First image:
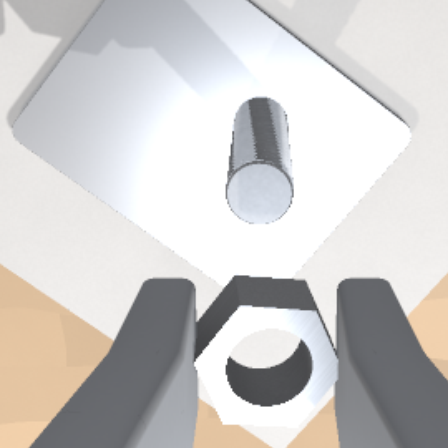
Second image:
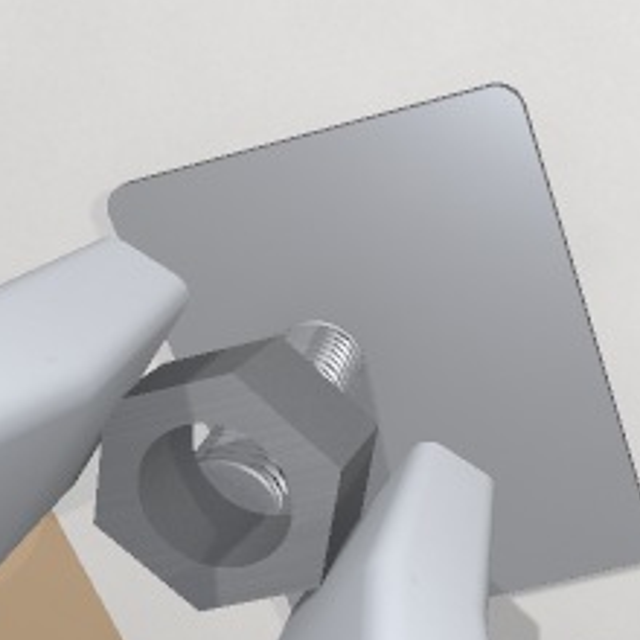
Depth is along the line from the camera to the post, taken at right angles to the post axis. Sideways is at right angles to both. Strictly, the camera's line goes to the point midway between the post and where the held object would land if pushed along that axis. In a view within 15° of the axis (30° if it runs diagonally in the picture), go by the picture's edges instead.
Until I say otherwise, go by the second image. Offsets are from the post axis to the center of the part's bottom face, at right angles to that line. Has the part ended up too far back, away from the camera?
No
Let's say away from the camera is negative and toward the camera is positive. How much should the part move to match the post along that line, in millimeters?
-17.4 mm
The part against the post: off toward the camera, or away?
toward the camera
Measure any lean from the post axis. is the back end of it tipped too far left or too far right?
left
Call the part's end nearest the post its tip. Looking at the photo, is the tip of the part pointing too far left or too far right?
It's pointing too far right.
